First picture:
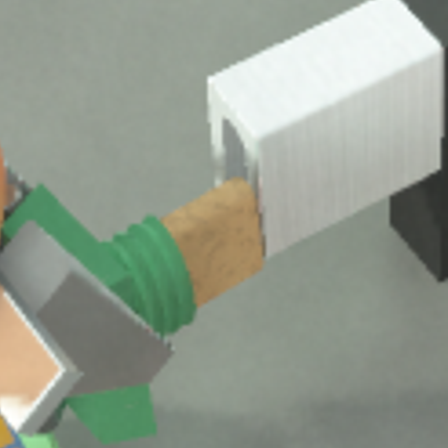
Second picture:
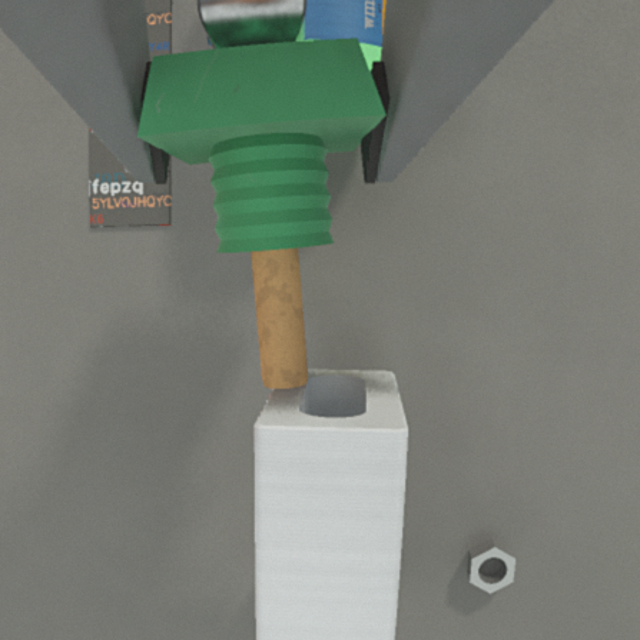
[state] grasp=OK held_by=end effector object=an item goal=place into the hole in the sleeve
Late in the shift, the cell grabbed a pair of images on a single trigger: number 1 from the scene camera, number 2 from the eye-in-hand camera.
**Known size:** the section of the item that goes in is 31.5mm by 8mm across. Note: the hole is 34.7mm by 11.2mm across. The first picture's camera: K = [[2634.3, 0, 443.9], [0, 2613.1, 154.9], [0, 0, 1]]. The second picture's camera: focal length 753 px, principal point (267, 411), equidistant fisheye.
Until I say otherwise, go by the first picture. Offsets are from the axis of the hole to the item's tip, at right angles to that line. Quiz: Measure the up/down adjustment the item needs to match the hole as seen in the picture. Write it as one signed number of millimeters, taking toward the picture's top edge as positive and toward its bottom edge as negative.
+13 mm
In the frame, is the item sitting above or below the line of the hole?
Below
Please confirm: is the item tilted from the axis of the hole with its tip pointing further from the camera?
yes
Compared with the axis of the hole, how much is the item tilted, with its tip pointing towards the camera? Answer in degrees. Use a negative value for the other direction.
-3
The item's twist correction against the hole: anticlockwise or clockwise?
The twist correction is clockwise.
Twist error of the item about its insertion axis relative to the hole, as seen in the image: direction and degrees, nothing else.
counterclockwise 5°
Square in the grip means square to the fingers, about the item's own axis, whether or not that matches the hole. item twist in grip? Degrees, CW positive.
+2°
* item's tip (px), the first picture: (250, 222)
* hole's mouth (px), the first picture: (235, 170)
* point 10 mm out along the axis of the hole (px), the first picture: (199, 188)
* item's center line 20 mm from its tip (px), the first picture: (181, 262)
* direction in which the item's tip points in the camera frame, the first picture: [0.78, -0.47, 0.42]
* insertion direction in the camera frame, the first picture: [0.83, -0.42, 0.36]
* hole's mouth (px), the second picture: (335, 393)
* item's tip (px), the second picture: (286, 371)
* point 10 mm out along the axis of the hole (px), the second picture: (335, 338)
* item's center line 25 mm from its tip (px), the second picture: (275, 239)
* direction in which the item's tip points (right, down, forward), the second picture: [0.08, 0.97, 0.25]
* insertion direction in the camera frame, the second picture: [0.00, 0.97, 0.24]
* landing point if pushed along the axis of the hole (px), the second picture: (286, 382)
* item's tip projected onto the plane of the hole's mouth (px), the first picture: (258, 218)
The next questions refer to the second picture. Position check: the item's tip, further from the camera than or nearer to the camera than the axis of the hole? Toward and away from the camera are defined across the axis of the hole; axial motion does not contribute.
further
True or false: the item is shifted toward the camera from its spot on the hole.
False
